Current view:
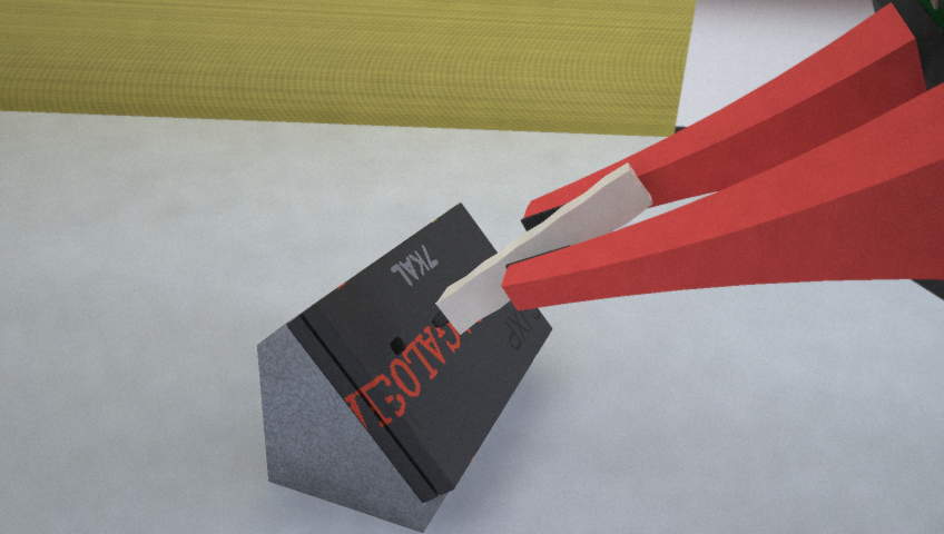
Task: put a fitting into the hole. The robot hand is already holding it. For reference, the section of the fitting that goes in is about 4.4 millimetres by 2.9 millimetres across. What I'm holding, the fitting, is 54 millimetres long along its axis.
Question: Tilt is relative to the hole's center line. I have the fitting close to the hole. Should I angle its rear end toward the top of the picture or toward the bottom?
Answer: Bottom
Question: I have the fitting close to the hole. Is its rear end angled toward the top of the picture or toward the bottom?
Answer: Top
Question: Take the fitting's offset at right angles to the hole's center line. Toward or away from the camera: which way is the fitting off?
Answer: Away from the camera
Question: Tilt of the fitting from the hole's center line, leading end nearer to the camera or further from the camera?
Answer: nearer
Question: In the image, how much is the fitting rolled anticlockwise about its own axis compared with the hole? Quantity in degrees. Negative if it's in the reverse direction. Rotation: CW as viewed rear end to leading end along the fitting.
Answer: 3
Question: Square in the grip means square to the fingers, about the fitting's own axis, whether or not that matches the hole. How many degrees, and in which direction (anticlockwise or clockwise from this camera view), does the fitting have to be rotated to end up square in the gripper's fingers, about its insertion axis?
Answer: 15°, anticlockwise
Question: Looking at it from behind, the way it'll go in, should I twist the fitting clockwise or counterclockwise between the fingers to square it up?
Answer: counterclockwise
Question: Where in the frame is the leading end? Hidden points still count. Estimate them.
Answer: (435, 323)
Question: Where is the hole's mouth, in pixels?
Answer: (398, 345)
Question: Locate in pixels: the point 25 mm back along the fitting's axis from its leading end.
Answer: (523, 262)
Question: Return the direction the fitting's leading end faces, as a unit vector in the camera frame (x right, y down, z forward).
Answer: [-0.77, 0.54, 0.33]
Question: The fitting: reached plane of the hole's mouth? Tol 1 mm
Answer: no
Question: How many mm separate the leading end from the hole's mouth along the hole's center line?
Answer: 11.4 mm
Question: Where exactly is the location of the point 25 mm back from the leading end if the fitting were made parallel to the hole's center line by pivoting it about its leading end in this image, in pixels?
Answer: (519, 269)
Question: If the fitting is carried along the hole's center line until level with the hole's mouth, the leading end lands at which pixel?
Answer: (400, 344)
